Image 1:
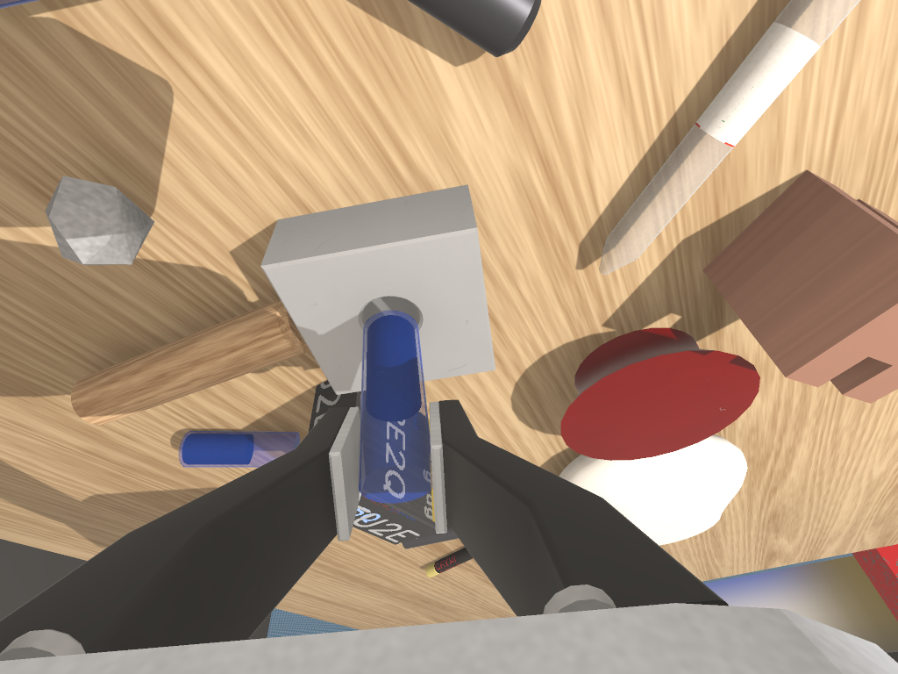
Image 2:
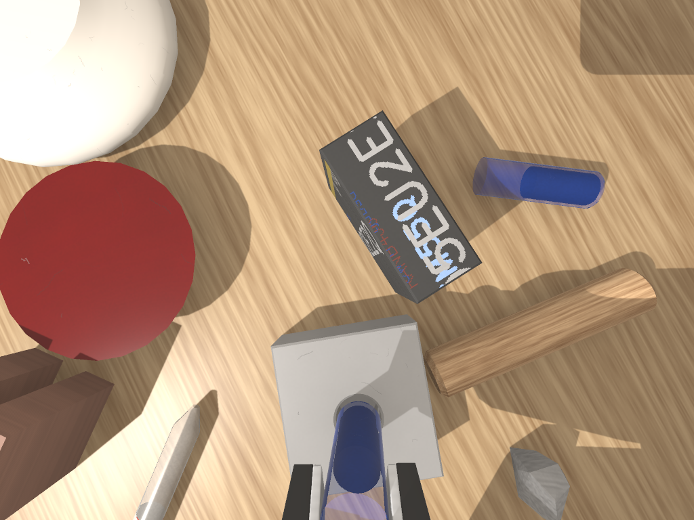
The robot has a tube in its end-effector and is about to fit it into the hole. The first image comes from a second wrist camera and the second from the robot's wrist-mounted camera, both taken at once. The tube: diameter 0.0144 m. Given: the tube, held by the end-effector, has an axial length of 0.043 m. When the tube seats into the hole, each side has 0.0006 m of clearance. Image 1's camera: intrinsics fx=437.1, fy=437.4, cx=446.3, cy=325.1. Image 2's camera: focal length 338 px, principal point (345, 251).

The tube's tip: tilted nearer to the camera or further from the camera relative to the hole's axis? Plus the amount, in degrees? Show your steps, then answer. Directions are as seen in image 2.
Tip at (358, 421)
30 mm back along its center line: (356, 483)
If it were straight, that would be at (362, 478)
The difference has a component of 4.9 px further from the camera
At about 4.29 px/mm, that's 4.9 / 4.29 = 1.1 mm
Its back end leans asin(1.1 / 30) = 2° that way, so its tip points nearer to the camera
=> 2 degrees nearer

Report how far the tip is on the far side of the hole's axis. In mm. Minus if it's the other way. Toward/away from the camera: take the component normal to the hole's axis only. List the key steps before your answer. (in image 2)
Image 2: tip at (358, 421), hole at (358, 419)
Image 1: tip at (390, 328), hole at (390, 320)
Let g be the gap along the axis, d the offset away from image 2's camera, and s the offset to the right in image 2
s ≈ 0.0 mm
In image 2 it looks 0.6 mm out along the axis: 0.4 g + 0.92 d = 0.6
In image 1 it looks 2.3 mm out along the axis: 0.7 g - 0.7 d + 0.12 s = 2.3
Solving: g = 2.7 mm, d = -0.5 mm
=> -0.5

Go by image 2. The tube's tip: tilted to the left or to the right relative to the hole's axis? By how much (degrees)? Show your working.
Tip at (358, 421)
30 mm back along its center line: (356, 483)
If it were straight, that would be at (362, 478)
The difference has a component of 6.6 px to the left
At about 4.16 px/mm, that's 6.6 / 4.16 = 1.6 mm
Its back end leans asin(1.6 / 30) = 3° that way, so its tip points to the right
=> 3 degrees right
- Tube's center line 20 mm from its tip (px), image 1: (393, 388)
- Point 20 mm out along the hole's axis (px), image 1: (389, 380)
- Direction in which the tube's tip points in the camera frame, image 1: [-0.12, -0.68, 0.73]
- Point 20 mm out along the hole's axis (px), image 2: (360, 451)
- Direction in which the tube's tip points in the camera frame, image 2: [0.06, 0.01, 1.00]
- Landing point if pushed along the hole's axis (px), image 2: (358, 417)
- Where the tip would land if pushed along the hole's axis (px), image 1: (391, 321)
